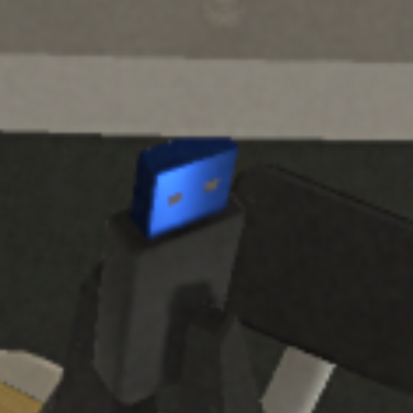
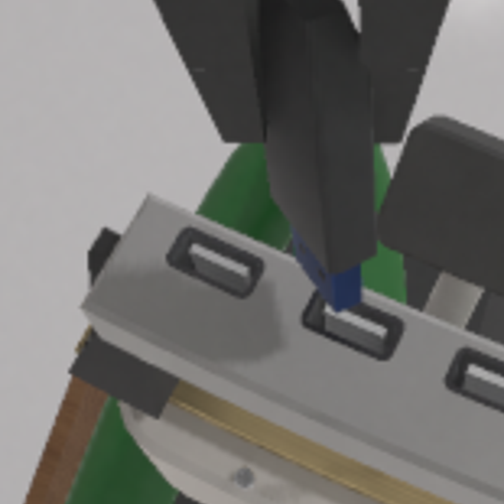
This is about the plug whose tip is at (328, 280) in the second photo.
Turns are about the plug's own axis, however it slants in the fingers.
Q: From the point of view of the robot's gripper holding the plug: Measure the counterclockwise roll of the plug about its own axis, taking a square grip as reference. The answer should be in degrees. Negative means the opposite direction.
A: 31.1
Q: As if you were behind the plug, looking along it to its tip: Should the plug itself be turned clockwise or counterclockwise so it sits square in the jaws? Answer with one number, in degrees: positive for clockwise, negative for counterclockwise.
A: 31.1
